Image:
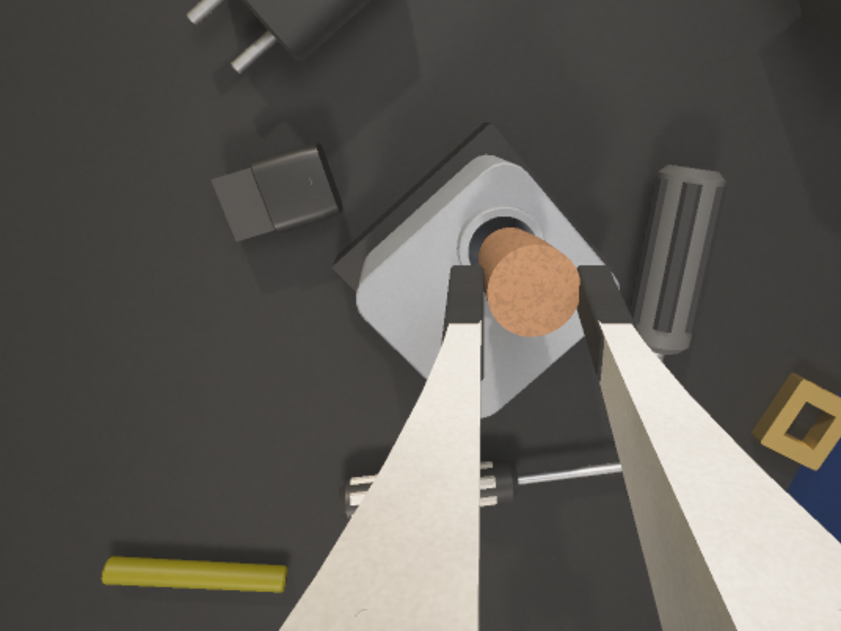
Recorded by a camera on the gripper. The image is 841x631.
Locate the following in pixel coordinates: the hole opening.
(503, 251)
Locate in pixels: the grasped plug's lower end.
(509, 258)
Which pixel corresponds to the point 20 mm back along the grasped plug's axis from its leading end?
(523, 276)
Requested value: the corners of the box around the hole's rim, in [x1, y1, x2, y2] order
[468, 216, 538, 285]
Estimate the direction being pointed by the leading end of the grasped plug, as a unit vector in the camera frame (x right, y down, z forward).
[-0.13, -0.24, 0.96]
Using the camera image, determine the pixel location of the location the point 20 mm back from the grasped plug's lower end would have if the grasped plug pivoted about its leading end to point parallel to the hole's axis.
(523, 276)
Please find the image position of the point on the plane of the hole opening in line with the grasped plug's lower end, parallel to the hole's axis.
(503, 250)
